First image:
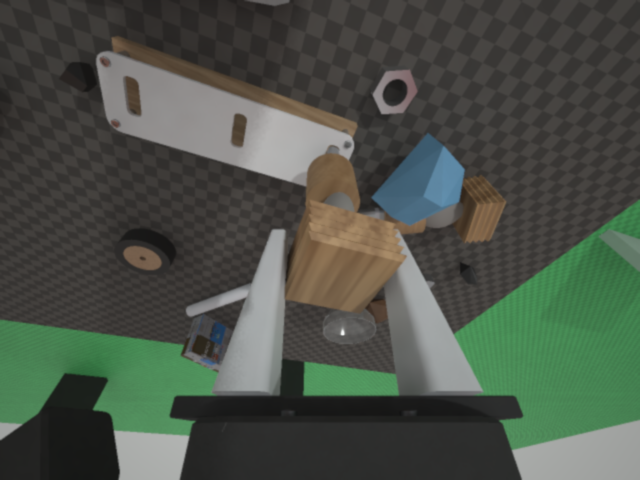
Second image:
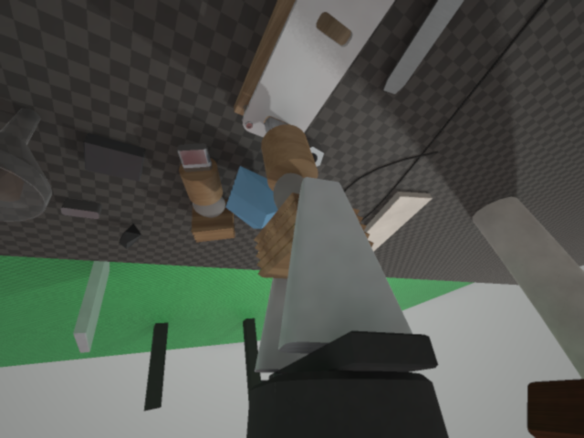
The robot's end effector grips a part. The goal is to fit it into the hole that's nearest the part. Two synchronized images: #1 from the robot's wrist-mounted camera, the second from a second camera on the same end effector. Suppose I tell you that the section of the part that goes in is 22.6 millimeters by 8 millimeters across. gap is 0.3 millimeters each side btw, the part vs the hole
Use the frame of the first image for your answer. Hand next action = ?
It's lined up and straight, so slide it straight in.
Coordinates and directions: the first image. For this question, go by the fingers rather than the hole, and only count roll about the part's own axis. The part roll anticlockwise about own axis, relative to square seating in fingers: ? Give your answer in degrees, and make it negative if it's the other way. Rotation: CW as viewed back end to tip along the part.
-19
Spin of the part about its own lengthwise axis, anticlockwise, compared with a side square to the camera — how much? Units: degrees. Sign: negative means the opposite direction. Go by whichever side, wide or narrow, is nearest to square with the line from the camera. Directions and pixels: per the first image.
-25
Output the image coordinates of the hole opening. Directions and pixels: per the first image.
(329, 160)
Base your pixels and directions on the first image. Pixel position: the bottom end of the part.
(329, 160)
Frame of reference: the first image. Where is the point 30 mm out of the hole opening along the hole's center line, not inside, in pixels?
(330, 181)
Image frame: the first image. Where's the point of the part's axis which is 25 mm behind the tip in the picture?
(330, 178)
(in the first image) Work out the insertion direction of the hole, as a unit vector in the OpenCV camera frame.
[0.00, -0.68, 0.73]
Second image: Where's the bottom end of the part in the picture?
(278, 125)
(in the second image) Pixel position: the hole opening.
(278, 125)
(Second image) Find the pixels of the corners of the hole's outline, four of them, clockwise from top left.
(267, 114), (295, 126), (289, 135), (262, 124)
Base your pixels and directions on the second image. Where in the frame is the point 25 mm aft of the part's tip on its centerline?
(284, 147)
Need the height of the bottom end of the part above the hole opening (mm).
0
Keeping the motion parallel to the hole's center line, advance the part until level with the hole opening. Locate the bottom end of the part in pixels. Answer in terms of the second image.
(278, 125)
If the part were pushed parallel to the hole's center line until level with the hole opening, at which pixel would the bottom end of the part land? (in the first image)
(329, 160)
